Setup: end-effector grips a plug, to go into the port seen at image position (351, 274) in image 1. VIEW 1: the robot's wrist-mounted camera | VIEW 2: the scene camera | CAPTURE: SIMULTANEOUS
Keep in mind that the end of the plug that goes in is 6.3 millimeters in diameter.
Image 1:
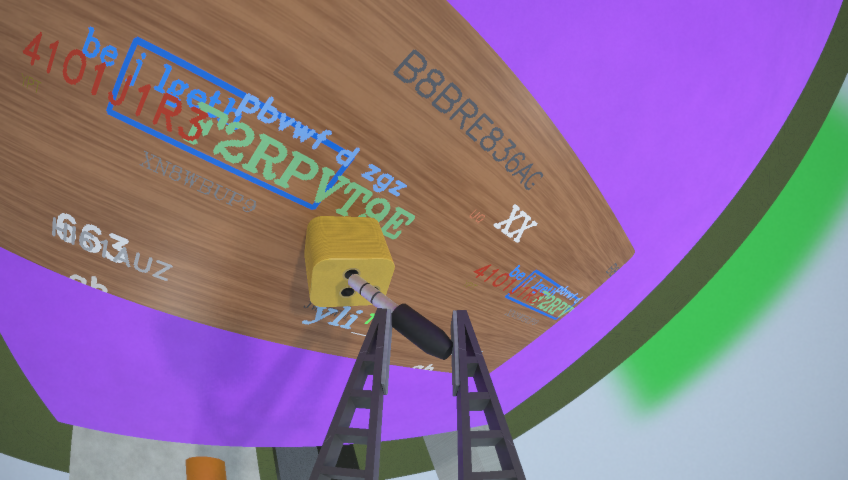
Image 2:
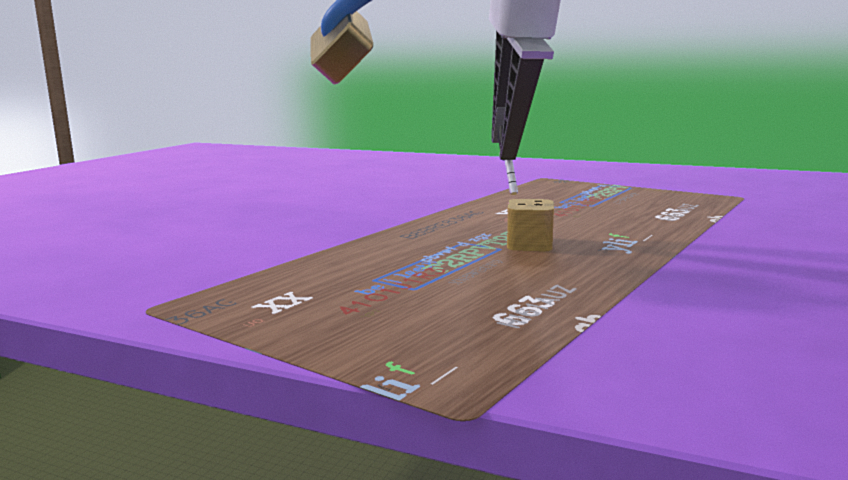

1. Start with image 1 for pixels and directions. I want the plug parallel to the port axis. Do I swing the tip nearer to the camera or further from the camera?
nearer

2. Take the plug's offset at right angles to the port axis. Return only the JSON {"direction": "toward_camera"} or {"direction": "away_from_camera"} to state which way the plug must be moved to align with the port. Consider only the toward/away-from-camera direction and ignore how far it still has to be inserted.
{"direction": "away_from_camera"}

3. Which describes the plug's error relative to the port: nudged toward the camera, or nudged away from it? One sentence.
It's nudged toward the camera.

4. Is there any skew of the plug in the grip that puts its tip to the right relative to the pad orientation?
no

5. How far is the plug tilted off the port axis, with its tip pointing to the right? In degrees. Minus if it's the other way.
-29

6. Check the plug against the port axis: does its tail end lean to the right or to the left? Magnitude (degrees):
right, 29°

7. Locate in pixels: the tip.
(352, 278)

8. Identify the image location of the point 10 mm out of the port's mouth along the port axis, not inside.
(355, 289)

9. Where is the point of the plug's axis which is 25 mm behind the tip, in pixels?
(389, 308)

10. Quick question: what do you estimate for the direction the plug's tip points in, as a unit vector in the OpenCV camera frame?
[-0.74, -0.45, 0.51]

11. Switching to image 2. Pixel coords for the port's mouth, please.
(521, 204)

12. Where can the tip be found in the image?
(514, 194)

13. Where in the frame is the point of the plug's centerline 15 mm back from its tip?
(511, 176)

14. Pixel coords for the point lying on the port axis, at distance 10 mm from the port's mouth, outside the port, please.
(521, 191)

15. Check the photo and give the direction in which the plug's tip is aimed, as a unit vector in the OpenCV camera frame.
[0.13, 0.96, -0.23]

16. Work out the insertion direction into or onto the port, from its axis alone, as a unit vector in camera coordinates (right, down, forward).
[0.01, 0.97, 0.26]

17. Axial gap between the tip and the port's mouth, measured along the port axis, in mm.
8 mm

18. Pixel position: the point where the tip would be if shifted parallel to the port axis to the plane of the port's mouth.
(514, 204)

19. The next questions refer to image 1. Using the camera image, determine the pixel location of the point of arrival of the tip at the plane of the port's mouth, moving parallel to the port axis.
(348, 265)
